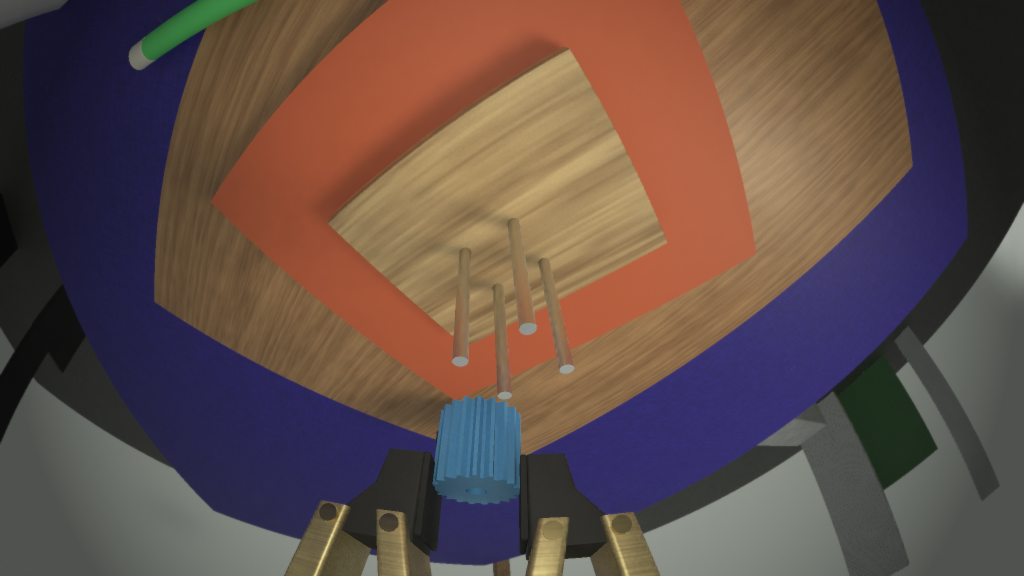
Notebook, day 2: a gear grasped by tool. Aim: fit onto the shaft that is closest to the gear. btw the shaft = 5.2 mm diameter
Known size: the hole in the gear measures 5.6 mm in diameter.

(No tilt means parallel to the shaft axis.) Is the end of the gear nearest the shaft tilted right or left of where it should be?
right

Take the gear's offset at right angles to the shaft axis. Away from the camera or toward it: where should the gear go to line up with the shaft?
Toward it

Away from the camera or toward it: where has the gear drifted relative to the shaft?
Away from it

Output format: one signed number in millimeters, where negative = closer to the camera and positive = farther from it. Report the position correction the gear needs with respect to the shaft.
-2

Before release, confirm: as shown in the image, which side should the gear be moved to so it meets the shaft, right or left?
Left

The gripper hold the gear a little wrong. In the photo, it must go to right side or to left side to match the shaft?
Left side

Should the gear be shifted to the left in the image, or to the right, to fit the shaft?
It should be shifted to the left.
